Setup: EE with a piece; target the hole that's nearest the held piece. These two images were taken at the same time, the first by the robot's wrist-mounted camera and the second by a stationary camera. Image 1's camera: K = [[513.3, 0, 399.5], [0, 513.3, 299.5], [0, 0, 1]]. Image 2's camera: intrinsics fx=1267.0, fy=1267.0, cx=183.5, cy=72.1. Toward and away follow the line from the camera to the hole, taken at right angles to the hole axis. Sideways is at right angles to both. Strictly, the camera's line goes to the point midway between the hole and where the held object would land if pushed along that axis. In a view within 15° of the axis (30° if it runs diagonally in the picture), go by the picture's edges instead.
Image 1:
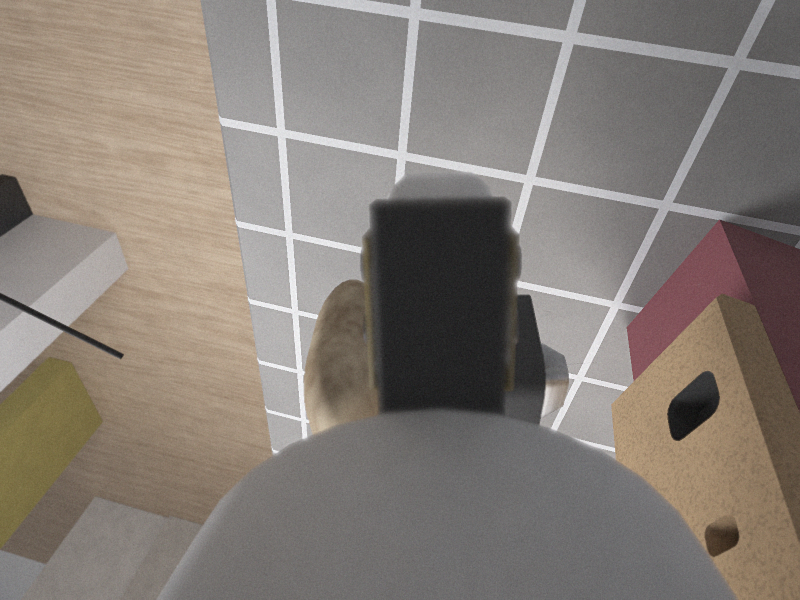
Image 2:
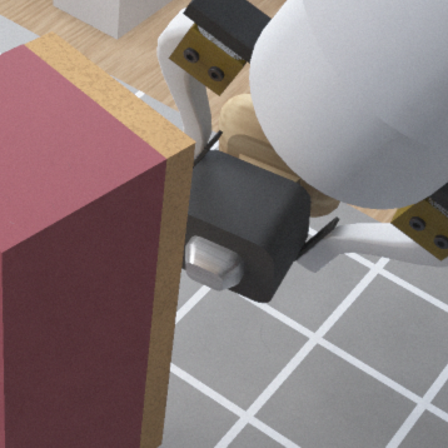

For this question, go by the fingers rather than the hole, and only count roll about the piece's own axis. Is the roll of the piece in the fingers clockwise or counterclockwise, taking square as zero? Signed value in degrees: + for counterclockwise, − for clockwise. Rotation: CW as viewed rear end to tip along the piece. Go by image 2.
-25

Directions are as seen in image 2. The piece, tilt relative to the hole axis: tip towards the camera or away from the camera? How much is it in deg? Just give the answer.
0°

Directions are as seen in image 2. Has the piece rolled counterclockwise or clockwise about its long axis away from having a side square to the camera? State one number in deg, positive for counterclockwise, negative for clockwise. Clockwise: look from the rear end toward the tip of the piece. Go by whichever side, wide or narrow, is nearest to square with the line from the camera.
-18

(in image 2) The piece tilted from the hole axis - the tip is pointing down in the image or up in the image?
Down

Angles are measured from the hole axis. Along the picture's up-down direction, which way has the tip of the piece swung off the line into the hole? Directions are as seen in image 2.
Downward
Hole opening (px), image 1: (691, 406)
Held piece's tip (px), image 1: (562, 381)
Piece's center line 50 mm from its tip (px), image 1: (353, 379)
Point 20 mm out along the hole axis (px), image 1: (612, 377)
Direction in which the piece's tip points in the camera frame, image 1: [1.00, -0.01, -0.08]
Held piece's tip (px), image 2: (204, 277)
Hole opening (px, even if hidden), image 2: (128, 347)
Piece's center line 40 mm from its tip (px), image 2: (266, 178)
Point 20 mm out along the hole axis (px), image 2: (182, 311)
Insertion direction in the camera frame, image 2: [-0.73, 0.38, -0.57]
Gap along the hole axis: 31.1 mm
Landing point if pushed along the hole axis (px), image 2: (121, 331)
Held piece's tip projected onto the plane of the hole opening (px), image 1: (685, 426)

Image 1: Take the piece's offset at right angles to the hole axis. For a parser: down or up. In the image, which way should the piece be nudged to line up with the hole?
up

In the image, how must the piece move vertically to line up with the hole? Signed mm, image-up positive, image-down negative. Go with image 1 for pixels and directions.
+5.0 mm
